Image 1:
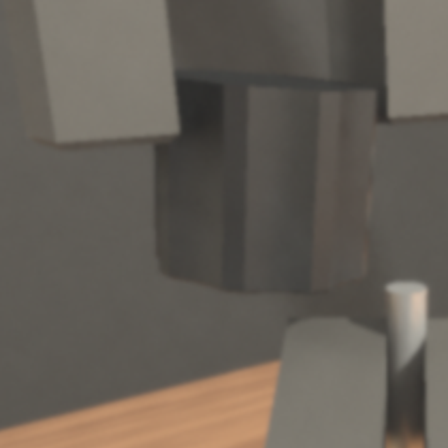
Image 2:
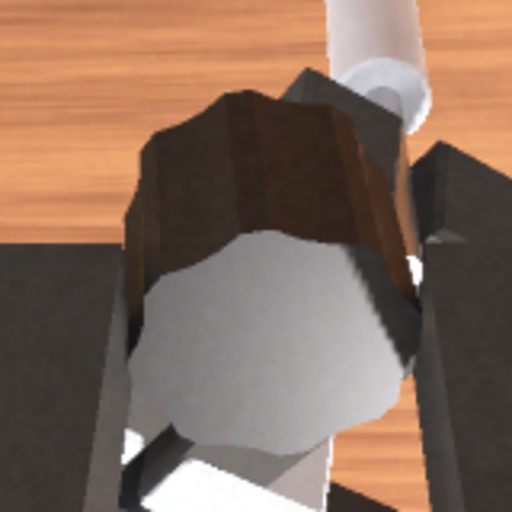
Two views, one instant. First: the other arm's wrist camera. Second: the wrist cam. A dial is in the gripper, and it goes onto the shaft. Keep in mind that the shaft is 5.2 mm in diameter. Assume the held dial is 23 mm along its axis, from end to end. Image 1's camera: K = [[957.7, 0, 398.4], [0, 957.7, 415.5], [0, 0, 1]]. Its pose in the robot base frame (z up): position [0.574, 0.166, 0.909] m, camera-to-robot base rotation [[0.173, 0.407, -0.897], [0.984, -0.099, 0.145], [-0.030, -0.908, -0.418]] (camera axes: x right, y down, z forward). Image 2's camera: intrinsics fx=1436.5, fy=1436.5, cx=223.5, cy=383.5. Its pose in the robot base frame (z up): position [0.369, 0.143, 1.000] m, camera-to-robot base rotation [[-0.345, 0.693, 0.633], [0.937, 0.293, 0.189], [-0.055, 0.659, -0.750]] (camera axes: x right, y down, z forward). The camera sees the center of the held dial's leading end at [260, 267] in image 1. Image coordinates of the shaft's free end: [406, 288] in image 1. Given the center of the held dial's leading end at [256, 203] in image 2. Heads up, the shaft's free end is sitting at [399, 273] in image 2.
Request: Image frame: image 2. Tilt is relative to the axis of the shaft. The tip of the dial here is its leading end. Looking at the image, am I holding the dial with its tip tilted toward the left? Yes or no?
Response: Yes
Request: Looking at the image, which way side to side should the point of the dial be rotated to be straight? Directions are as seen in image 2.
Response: Right
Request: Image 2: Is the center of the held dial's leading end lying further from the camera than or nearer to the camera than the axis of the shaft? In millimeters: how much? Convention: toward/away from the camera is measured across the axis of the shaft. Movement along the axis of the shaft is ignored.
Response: Nearer, 12.2 mm
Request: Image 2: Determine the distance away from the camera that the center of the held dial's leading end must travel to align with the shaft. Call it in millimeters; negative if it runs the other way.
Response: 12.2
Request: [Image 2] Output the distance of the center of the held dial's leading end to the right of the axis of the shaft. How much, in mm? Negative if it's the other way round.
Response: -15.0
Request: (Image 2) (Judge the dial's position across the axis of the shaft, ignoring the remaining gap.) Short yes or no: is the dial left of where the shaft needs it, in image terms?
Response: Yes
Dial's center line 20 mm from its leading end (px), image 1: [265, 109]
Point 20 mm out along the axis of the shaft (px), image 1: [408, 131]
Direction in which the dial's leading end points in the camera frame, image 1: [-0.08, 0.92, 0.38]
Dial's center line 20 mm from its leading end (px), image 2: [273, 326]
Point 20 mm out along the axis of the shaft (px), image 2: [412, 396]
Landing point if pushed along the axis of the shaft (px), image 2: [256, 190]
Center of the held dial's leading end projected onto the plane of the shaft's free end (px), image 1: [261, 284]
